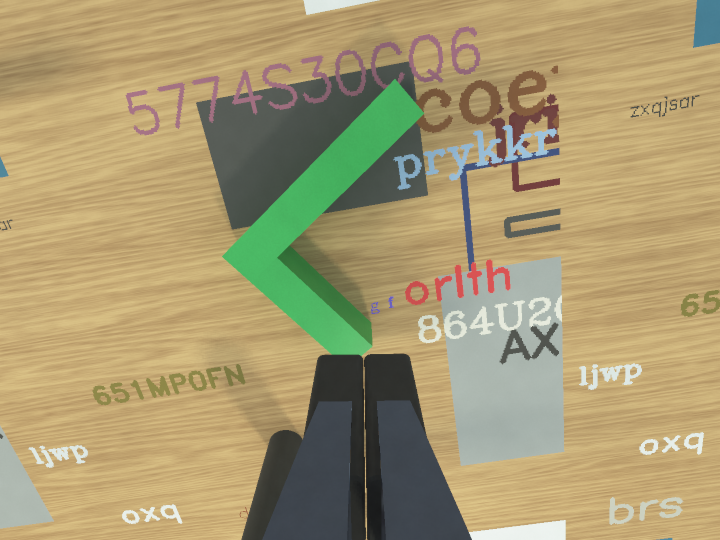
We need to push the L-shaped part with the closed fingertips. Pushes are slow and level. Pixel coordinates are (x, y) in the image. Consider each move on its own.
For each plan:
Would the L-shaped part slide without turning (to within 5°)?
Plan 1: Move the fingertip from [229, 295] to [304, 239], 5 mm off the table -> Yes
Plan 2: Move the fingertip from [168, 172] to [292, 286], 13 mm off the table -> No
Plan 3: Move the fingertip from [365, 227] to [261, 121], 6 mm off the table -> No
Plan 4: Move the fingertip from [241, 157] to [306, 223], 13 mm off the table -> Yes
